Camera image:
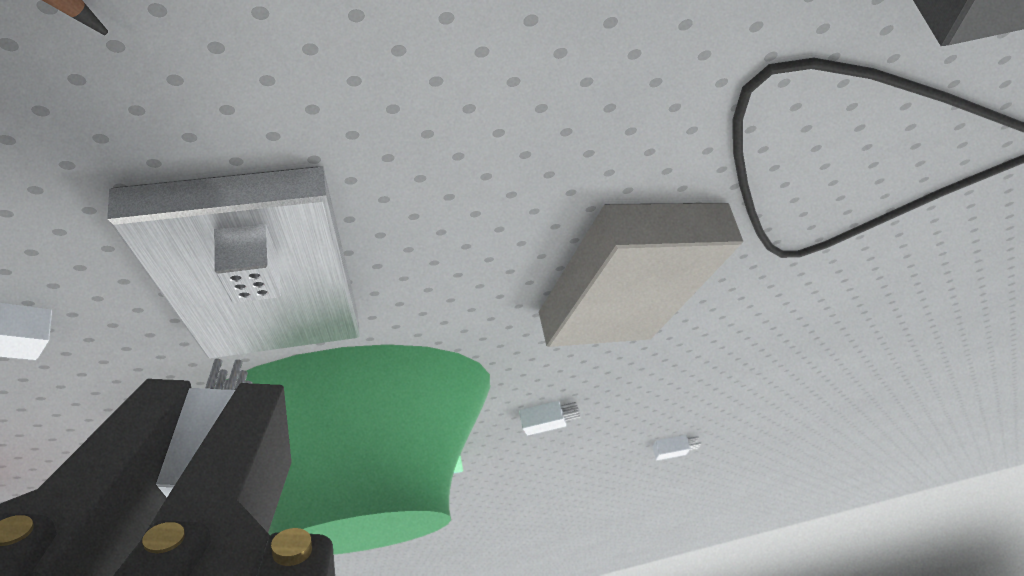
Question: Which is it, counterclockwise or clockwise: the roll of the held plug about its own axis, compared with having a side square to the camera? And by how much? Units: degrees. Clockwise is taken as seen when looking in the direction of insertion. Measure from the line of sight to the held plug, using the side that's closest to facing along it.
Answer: 23° counterclockwise

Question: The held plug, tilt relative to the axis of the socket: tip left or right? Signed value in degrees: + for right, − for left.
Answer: 15

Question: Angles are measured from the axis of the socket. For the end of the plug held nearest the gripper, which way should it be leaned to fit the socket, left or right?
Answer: right

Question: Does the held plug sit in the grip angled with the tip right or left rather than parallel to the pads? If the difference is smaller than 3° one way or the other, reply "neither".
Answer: neither

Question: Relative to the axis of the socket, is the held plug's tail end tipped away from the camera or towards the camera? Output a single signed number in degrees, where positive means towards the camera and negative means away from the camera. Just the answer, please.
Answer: 7

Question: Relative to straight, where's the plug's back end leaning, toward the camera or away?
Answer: It's leaning toward the camera.

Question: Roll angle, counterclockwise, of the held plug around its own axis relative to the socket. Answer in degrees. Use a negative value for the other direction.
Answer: 2

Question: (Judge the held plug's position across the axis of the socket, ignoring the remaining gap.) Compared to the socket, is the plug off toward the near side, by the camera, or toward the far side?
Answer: Toward the near side, 6.3 mm.

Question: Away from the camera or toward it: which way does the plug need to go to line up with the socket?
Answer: away

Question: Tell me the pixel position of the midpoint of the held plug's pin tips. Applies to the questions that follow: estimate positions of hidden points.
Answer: (233, 371)

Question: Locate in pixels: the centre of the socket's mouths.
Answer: (249, 286)

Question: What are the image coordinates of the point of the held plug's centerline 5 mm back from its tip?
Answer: (226, 396)

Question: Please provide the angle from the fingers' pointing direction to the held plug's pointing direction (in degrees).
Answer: 27

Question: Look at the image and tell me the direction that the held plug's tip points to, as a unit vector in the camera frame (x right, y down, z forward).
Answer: [0.04, -0.79, 0.62]

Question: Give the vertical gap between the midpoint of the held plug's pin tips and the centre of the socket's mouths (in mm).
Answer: 20.8

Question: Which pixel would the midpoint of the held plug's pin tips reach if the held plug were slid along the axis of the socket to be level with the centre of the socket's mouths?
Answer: (231, 270)

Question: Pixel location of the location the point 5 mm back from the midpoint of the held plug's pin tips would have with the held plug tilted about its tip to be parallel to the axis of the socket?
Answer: (234, 398)
